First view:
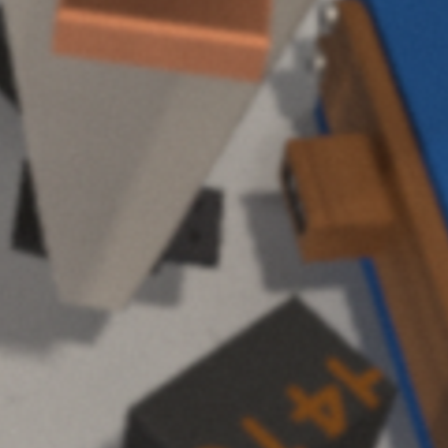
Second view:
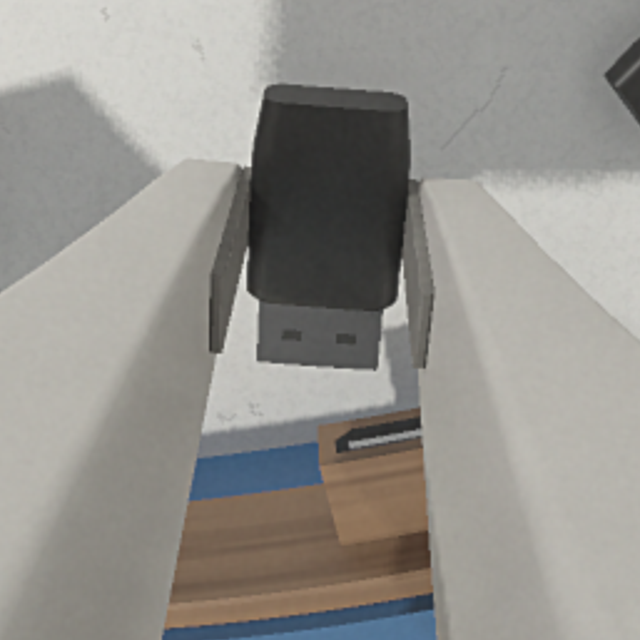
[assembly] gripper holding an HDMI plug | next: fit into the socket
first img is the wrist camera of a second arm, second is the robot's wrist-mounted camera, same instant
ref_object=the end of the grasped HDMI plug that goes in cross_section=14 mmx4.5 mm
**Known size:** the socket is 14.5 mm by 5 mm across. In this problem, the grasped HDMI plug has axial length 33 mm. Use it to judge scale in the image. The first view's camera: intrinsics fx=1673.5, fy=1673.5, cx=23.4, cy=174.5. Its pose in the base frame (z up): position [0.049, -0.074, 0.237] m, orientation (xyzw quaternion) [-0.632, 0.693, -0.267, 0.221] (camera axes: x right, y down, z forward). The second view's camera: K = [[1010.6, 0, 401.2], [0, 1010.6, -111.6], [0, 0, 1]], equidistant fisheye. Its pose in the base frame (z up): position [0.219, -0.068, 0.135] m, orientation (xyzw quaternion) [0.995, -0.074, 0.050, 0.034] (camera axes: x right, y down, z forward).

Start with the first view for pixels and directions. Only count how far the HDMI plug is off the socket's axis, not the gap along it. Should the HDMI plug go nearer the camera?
No
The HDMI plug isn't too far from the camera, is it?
No, it isn't.
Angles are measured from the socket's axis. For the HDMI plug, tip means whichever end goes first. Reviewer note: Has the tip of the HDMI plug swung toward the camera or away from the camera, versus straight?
The tip has swung 7.1° toward the camera.
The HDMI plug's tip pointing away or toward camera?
toward
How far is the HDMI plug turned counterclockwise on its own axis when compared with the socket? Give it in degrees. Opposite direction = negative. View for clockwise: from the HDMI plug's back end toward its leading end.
-3.8
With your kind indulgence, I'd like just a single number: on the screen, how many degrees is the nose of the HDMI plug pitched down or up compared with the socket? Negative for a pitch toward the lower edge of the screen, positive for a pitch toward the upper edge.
-12.5°
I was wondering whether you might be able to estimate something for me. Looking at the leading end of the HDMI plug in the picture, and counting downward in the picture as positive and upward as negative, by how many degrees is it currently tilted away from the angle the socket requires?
+12.5°
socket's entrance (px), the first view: (294, 200)
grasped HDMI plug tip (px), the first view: (220, 232)
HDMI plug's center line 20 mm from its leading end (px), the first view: (96, 215)
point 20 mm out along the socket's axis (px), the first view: (174, 209)
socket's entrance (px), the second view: (392, 432)
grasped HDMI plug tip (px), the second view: (317, 357)
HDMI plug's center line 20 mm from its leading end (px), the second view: (327, 206)
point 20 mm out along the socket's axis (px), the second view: (364, 297)
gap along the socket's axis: 0.0139 m
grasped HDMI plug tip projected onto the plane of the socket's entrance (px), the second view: (339, 449)
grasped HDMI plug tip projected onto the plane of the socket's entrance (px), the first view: (305, 226)
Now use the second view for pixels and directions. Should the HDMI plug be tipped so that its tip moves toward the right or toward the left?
Its tip should move toward the right.
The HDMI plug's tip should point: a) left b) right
b
